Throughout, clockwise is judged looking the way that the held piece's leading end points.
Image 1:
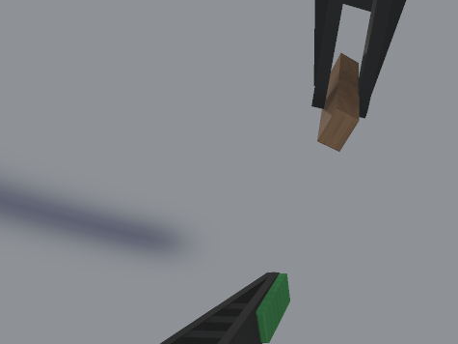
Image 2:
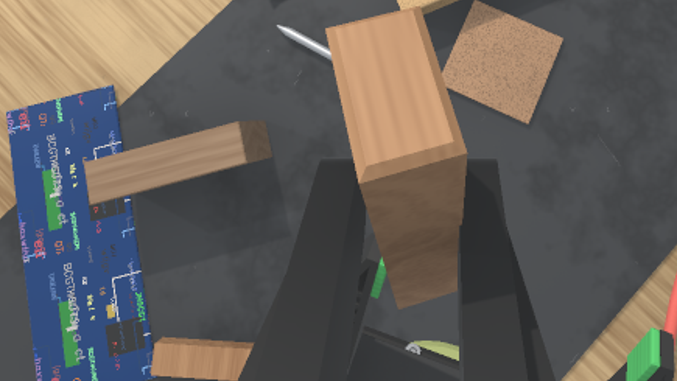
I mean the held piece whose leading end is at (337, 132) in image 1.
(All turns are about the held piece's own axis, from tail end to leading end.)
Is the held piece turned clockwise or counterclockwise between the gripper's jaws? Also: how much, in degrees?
16° counterclockwise
